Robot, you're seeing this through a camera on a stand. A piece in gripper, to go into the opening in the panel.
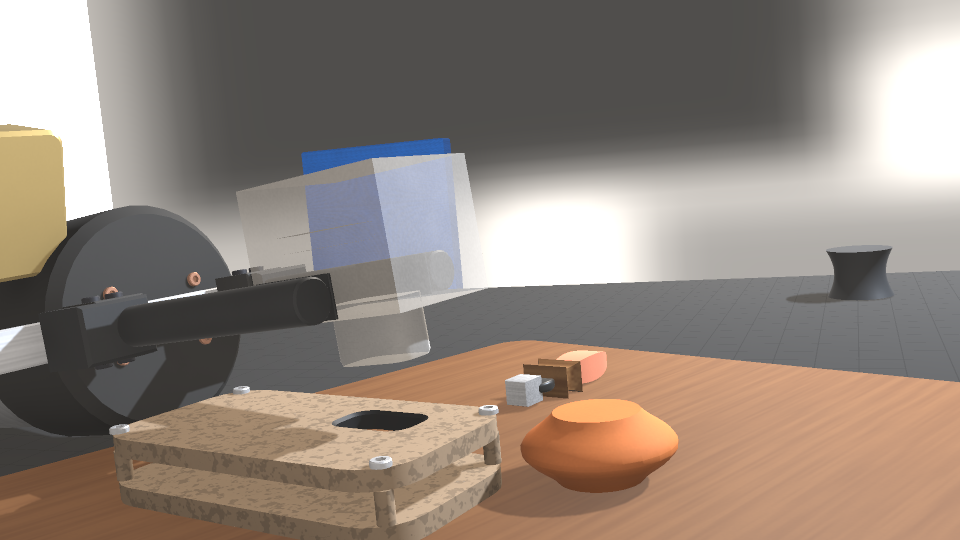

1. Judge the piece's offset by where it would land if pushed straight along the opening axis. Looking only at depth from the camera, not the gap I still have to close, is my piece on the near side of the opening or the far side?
It's on the near side.
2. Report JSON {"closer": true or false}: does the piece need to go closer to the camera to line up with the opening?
{"closer": false}
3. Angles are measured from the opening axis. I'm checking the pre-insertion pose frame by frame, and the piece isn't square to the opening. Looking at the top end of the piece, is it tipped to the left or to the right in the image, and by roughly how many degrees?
To the left, about 5°
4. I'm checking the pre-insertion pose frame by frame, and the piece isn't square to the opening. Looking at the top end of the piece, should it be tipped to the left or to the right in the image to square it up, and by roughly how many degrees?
To the right, about 5°
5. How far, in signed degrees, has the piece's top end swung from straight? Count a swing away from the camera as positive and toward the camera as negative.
+4°
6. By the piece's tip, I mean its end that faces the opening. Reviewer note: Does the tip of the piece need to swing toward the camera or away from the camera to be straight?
The tip needs to swing 4° away from the camera.
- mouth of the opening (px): [379, 420]
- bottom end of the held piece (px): [386, 359]
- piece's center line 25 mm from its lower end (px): [370, 273]
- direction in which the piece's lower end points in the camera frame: [0.18, 0.98, 0.05]
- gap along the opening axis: 18.5 mm
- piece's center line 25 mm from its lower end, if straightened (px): [377, 272]
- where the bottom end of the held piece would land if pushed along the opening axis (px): [392, 422]
